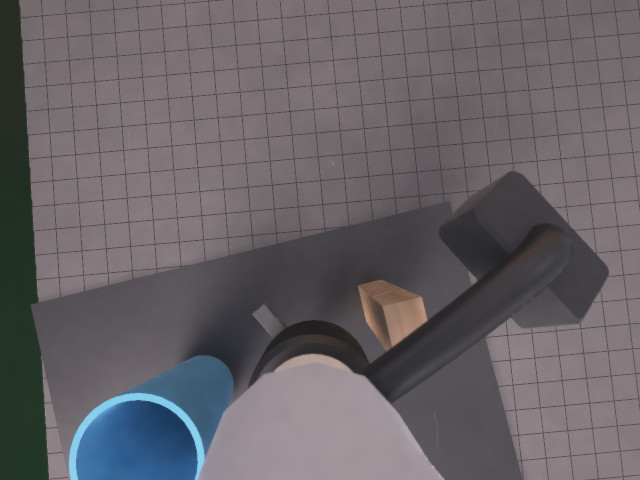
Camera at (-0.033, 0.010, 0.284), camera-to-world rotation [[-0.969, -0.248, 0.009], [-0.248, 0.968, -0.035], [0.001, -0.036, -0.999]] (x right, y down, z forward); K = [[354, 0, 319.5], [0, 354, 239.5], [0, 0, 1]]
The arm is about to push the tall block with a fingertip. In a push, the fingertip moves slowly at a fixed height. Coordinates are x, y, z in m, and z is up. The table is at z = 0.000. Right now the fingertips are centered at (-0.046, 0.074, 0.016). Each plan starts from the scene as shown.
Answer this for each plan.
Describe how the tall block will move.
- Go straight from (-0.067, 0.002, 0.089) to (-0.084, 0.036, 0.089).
It starts to tip over.
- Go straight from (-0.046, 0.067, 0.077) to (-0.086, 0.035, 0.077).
It starts to tip over.
